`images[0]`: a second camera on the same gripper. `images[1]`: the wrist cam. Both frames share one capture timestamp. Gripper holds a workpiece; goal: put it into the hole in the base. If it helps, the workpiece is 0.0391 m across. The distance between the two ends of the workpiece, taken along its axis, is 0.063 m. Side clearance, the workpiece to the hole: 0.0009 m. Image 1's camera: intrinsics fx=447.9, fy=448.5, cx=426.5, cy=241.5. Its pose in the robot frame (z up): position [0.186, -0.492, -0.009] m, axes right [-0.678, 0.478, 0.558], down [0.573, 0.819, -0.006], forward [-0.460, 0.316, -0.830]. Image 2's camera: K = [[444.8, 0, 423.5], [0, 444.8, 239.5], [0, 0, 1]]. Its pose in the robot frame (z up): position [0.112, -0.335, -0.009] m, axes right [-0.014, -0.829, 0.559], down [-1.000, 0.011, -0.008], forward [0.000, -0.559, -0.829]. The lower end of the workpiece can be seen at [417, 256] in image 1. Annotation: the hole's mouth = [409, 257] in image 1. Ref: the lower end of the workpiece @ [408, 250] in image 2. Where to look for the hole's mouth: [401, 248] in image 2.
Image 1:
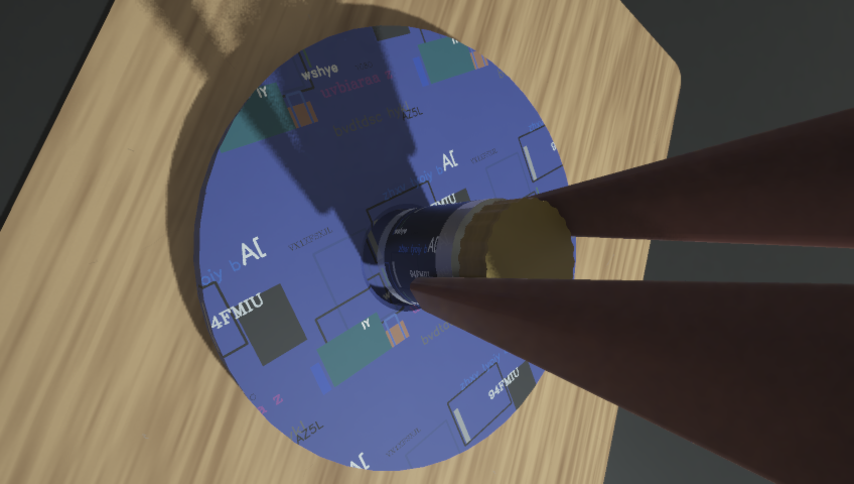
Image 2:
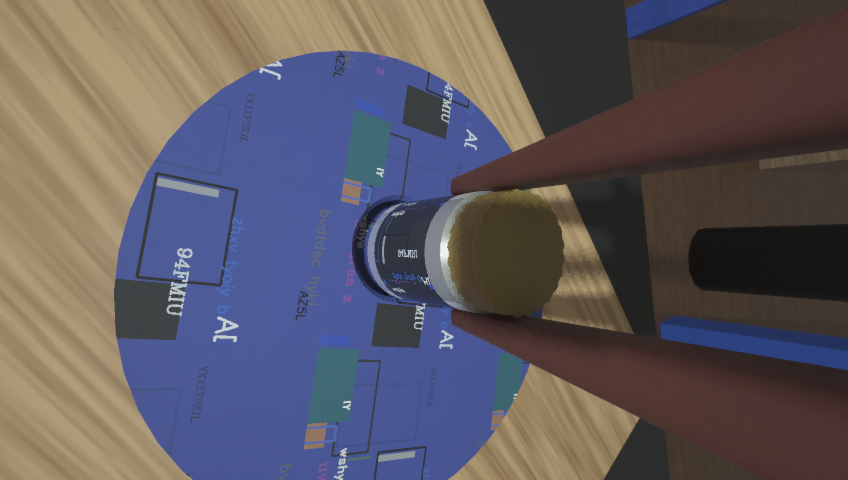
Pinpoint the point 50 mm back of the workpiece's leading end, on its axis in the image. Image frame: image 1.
[502, 259]

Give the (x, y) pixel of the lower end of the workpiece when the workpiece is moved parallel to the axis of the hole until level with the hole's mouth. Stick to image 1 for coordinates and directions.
[410, 255]

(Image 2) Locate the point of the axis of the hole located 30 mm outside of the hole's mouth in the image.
[444, 249]

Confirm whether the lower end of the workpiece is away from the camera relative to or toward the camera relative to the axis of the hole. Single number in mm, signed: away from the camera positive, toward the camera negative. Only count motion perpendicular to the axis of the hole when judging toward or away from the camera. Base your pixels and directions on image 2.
0.2

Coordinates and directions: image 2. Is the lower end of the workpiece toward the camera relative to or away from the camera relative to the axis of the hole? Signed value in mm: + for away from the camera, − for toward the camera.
0.2

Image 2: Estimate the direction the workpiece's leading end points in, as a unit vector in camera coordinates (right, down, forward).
[-0.56, 0.01, 0.83]

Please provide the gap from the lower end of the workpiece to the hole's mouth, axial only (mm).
5.3 mm

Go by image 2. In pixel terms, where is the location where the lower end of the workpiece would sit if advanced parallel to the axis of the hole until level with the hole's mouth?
[401, 250]

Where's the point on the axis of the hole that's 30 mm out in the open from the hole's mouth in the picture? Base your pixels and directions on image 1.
[453, 259]

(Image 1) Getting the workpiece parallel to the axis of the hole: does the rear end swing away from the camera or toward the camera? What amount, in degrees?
0°
